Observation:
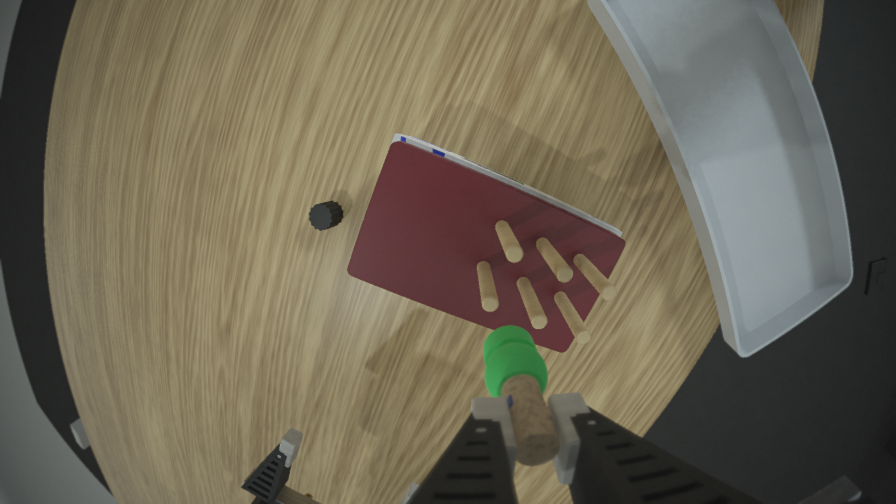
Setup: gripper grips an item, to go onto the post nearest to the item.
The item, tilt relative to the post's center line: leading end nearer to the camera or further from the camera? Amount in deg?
4° further
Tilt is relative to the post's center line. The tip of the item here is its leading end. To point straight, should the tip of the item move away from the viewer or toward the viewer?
toward
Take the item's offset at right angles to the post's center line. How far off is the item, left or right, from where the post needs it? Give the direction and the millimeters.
3 mm right
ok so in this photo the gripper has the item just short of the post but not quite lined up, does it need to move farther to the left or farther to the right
farther to the left
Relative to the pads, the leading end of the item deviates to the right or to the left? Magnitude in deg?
1° left
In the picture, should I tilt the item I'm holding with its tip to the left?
No
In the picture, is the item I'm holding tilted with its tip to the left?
Yes
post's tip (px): (490, 304)
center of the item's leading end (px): (508, 348)
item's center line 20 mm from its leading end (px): (519, 386)
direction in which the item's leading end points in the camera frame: [-0.01, -0.22, 0.97]
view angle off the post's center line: 26°
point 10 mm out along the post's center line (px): (492, 317)
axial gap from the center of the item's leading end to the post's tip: 28 mm
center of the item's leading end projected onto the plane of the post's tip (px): (498, 306)
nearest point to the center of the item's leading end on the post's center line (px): (498, 346)
